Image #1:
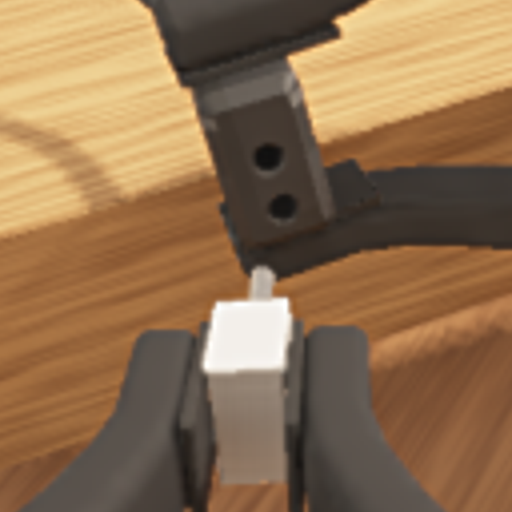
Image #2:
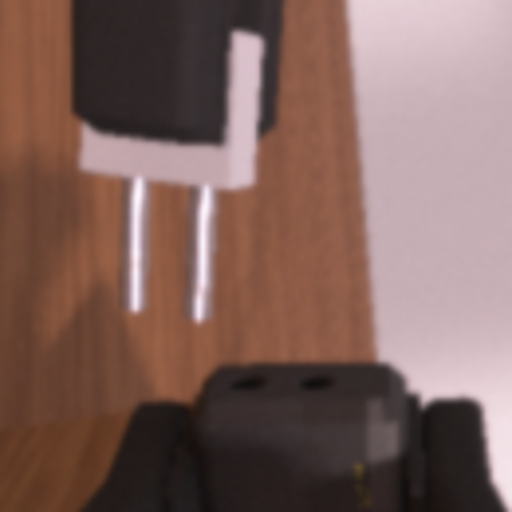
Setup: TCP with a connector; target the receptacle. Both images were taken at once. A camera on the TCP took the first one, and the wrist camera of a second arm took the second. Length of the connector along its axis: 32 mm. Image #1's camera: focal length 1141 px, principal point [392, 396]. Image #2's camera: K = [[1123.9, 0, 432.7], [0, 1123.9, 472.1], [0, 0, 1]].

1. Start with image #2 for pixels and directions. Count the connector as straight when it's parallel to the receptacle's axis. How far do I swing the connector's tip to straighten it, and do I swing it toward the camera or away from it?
9.3°, away from the camera

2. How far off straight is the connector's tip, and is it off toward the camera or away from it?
9.3°, toward the camera

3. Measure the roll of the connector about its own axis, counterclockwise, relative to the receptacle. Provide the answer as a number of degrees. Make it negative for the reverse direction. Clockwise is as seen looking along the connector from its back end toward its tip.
-10.2

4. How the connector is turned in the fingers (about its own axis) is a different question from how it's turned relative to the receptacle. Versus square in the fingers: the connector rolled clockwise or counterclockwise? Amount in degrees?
counterclockwise, 2.1°

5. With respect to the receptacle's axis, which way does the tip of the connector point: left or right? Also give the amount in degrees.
left, 8.6°

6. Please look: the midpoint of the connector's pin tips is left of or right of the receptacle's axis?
left

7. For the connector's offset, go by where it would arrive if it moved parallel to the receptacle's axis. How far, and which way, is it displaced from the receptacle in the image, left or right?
13 mm left

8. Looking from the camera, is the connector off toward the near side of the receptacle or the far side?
Far side

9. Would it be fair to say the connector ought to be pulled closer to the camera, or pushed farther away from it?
pulled
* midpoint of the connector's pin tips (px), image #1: [265, 302]
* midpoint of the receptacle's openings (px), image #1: [276, 184]
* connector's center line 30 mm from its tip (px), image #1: [251, 419]
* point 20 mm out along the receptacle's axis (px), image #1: [302, 255]
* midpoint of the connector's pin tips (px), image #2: [164, 312]
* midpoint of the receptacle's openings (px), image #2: [281, 381]
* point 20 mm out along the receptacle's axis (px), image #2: [268, 211]
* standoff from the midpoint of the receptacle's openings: 6 mm
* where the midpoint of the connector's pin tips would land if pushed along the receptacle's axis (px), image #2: [170, 360]
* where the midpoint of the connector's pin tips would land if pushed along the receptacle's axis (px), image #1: [258, 280]
